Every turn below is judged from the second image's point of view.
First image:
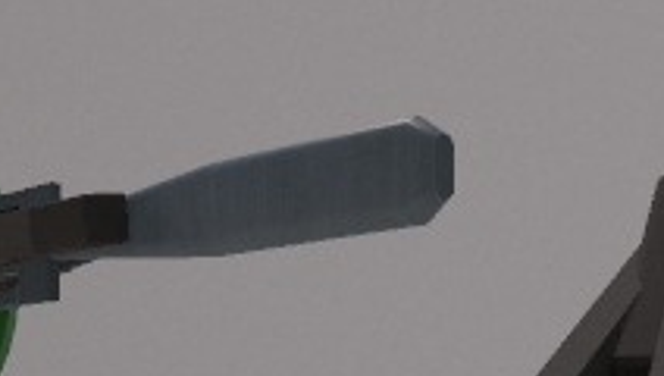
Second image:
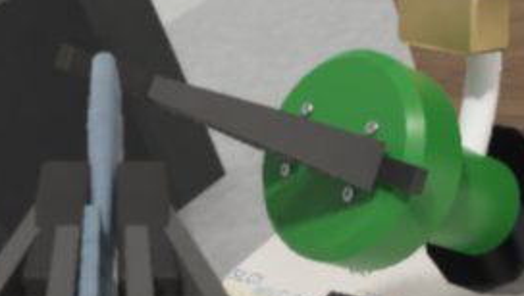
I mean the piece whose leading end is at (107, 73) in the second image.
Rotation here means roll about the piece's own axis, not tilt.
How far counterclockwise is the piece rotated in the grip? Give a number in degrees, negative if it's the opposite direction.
9
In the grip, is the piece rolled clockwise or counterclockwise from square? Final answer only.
counterclockwise
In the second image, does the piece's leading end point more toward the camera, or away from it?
away
